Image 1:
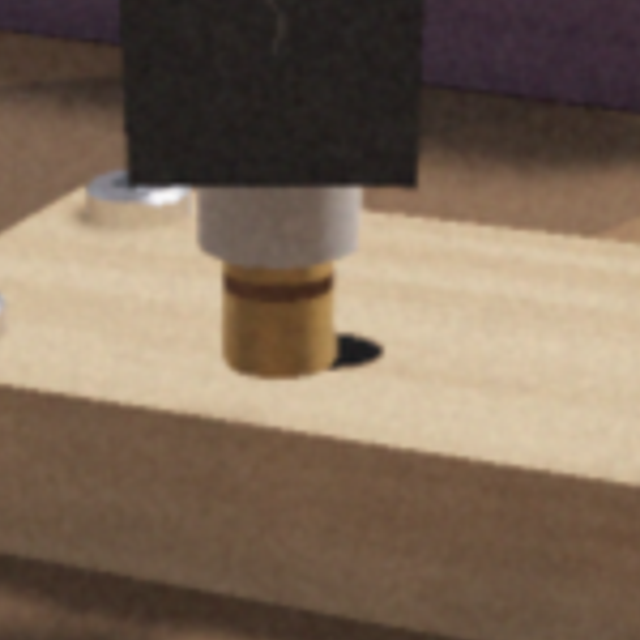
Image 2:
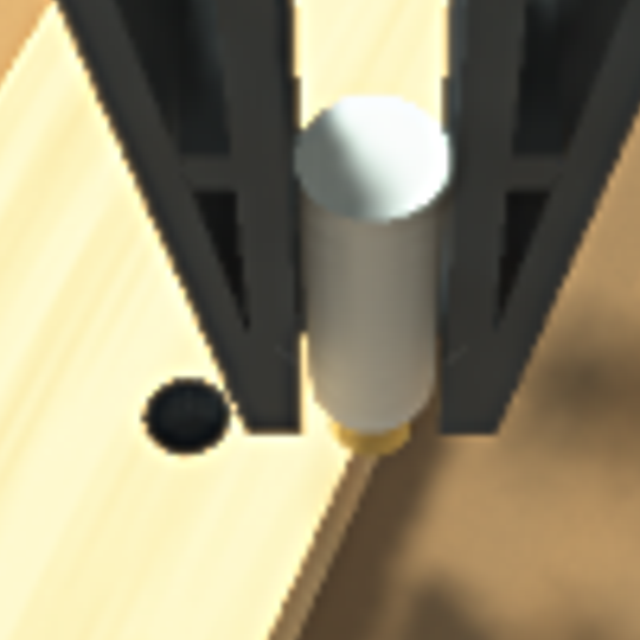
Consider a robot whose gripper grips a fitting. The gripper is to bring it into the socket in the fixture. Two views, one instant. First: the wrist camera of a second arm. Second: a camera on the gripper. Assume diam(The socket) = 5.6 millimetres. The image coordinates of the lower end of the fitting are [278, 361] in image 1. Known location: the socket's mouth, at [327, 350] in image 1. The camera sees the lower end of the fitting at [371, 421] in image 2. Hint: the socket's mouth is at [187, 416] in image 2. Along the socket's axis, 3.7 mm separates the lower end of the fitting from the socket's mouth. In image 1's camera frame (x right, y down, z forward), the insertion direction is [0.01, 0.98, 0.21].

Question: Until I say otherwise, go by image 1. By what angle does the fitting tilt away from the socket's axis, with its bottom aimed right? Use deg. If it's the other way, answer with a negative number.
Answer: 0.0
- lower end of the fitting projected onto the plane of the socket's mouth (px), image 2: [371, 448]
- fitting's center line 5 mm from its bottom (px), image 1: [277, 257]
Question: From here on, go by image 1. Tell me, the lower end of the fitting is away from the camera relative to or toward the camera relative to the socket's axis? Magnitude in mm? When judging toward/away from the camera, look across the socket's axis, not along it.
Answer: toward, 11.7 mm
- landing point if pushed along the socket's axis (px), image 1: [278, 436]
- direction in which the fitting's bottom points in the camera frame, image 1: [0.01, 0.98, 0.21]
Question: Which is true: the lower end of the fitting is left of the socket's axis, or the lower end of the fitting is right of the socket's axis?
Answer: left
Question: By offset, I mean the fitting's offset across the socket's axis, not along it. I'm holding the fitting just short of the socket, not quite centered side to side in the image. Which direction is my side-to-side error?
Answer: Leftward.
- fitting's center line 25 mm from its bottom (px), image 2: [371, 194]
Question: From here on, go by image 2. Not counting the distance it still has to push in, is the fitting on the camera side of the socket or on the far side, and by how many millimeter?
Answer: On the camera side, 3.4 mm.
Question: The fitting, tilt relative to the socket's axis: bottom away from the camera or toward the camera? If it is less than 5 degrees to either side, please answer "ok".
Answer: ok
